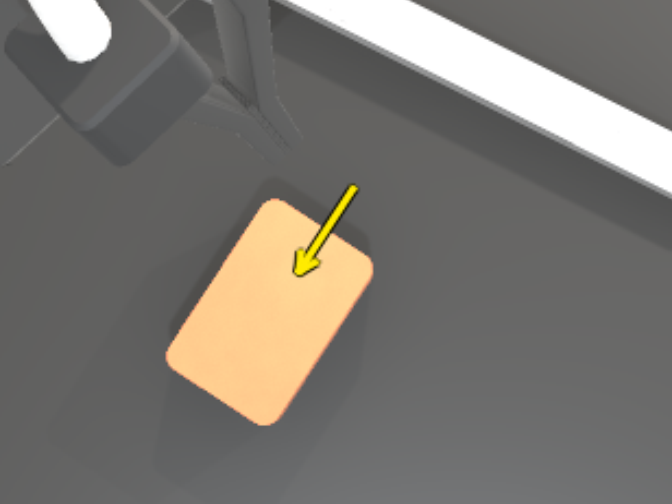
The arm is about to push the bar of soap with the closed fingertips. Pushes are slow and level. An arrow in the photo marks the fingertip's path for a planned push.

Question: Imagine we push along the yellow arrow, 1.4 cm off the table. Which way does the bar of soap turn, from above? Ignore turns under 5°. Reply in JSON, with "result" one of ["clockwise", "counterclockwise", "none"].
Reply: {"result": "none"}
